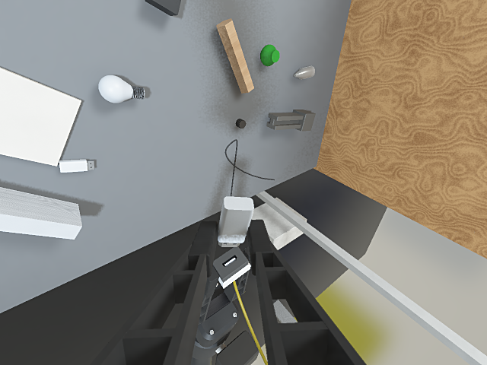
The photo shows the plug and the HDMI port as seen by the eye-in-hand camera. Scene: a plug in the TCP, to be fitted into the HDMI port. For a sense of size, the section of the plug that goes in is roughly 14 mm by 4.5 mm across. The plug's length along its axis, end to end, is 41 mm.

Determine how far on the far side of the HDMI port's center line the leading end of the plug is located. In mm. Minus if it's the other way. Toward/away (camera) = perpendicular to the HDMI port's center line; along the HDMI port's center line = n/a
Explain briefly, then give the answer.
Tip at [229, 244], HDMI port at [230, 261]
Gap along the axis ≈ 64.8 mm
Pushed straight in, it lands at [232, 273]
Its miss has a component of 12.5 px nearer to the camera
Scale that way ≈ 1.13 px/mm
Offset = 12.5 / 1.13 = 11.1 mm
So: -11.1

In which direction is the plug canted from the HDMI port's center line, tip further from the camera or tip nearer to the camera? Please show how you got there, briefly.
Tip at [229, 244]
30 mm back along its center line: [235, 215]
If it were straight, that would be at [226, 222]
The difference has a component of 5.9 px further from the camera
At about 1.59 px/mm, that's 5.9 / 1.59 = 3.7 mm
Its tail end leans asin(3.7 / 30) = 7° that way, so its tip points nearer to the camera
So: nearer

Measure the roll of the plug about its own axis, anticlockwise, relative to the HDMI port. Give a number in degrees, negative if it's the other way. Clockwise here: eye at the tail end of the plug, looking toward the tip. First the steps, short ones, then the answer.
Across its tip, its midline runs from [218, 244] to [239, 244]
Matched to the HDMI port, that would run from [219, 249] to [237, 239]
So it's rolled about 32° clockwise
So: -32

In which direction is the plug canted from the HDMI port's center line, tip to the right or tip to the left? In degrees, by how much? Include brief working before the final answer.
Tip at [229, 244]
30 mm back along its center line: [235, 215]
If it were straight, that would be at [226, 222]
The difference has a component of 10.4 px to the right
At about 1.8 px/mm, that's 10.4 / 1.8 = 5.8 mm
Its tail end leans asin(5.8 / 30) = 11° that way, so its tip points to the left
So: left, 11 deg
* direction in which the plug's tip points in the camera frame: [-0.18, 0.72, 0.67]
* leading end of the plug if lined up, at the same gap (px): [225, 229]
